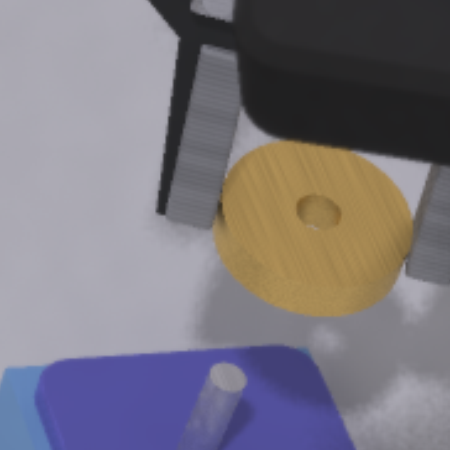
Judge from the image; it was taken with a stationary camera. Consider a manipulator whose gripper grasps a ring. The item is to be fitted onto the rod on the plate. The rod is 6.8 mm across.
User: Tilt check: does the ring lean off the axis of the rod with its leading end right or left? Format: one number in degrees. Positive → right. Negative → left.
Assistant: 3
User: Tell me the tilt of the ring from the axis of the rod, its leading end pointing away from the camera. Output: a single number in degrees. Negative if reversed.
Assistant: 6
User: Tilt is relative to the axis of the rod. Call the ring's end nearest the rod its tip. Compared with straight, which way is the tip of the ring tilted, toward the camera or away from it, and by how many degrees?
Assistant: Away from the camera, 6°
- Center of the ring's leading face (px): (308, 242)
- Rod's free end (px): (228, 377)
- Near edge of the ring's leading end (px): (279, 309)
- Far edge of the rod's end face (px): (233, 364)
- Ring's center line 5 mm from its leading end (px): (314, 223)
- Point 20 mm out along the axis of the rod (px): (261, 302)
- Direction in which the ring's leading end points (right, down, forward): [-0.32, 0.60, 0.73]
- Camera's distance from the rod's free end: 39.7 cm
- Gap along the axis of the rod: 37 mm
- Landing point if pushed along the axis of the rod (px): (244, 385)
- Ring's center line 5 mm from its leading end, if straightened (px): (317, 221)
